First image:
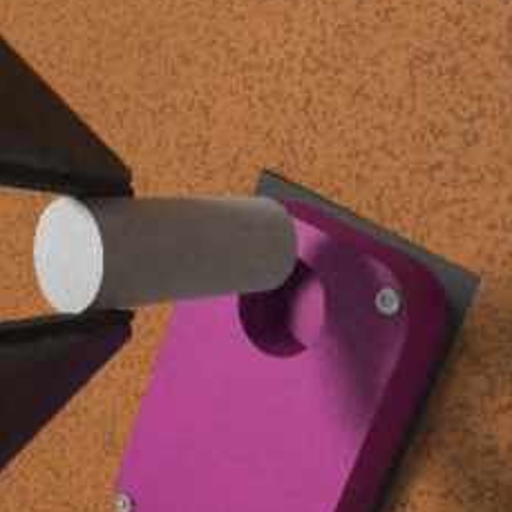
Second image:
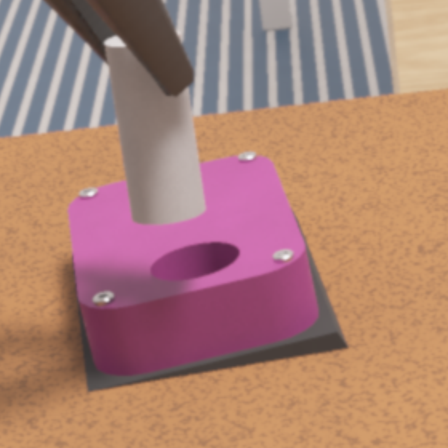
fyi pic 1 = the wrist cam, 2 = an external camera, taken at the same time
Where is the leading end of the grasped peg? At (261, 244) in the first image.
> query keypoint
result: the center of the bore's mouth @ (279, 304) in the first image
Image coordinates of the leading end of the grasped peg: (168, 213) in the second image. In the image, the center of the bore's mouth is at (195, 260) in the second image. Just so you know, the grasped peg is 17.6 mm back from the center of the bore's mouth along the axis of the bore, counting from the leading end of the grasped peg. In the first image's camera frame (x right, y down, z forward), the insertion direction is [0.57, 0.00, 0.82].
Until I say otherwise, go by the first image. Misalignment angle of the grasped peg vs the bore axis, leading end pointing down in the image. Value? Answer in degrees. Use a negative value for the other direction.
-2.6

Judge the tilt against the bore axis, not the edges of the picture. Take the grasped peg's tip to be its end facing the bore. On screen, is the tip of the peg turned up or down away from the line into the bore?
up

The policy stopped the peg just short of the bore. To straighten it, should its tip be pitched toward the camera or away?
Its tip should be pitched away from the camera.

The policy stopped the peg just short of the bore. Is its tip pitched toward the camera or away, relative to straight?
Its tip is pitched toward the camera.

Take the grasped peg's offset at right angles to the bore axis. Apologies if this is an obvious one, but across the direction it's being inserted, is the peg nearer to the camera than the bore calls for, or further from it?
nearer

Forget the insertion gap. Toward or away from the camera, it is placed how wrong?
Too much toward the camera
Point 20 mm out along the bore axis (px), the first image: (212, 310)
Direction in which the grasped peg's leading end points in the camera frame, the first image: [0.66, -0.05, 0.75]
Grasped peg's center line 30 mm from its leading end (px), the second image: (148, 77)
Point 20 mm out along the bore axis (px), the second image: (176, 178)
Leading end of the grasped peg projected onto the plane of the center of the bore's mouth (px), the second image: (185, 287)
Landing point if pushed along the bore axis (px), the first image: (318, 244)

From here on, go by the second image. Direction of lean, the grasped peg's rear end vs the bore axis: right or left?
Right

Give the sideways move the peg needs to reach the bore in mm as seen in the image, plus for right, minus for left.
+3.3 mm

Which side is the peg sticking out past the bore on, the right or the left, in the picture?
left
